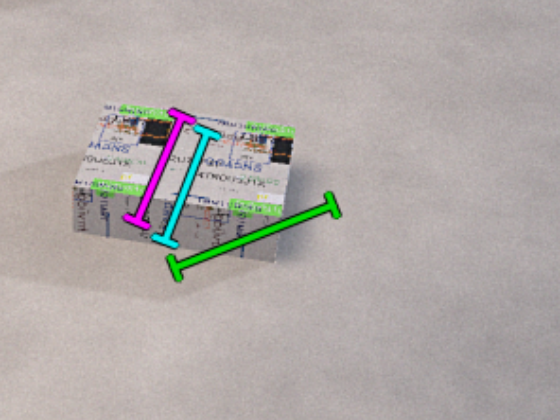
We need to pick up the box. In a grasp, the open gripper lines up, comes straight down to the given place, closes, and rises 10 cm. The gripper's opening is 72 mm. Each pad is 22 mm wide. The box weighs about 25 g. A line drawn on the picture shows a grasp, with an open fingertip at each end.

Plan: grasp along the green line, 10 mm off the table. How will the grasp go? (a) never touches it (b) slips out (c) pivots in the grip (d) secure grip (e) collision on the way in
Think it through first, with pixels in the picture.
Open fingertips: [174, 267] and [332, 205]
Way in: clear.
The fingers overlap it by 12 mm from their tips.
They meet a corner or a slope.
That's too steep for friction to hold.
Answer: b
